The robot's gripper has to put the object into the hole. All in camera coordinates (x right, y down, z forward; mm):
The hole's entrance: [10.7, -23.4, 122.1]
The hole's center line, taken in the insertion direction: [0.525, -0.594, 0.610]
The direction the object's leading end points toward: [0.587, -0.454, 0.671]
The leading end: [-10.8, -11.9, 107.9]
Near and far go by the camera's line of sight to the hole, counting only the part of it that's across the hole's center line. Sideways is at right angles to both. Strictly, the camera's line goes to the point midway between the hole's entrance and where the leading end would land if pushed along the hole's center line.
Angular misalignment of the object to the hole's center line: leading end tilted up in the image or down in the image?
down

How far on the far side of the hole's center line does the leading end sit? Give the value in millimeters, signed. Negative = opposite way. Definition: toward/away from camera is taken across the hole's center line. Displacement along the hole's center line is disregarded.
3.8

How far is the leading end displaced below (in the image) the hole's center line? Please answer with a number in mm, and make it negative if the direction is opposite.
-8.1
